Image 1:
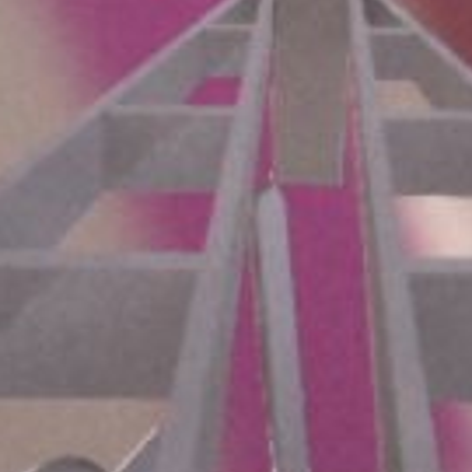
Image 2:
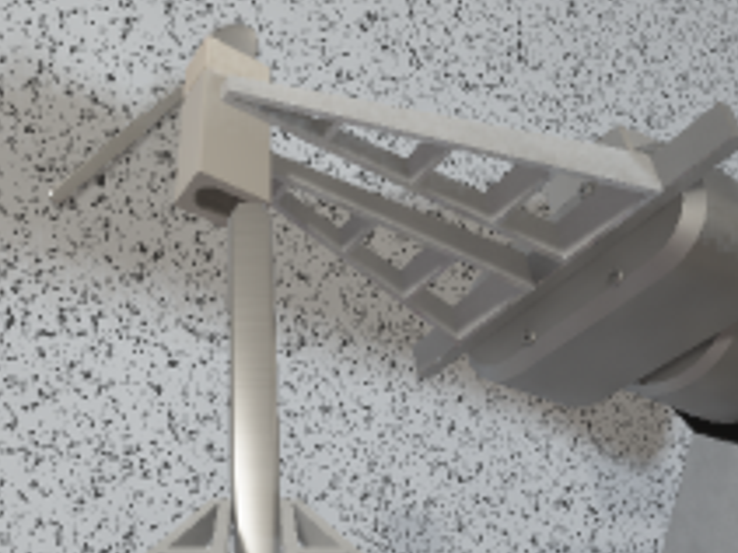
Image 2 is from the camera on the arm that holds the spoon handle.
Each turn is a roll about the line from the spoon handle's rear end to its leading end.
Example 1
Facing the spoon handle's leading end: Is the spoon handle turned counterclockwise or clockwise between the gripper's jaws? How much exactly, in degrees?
0 degrees
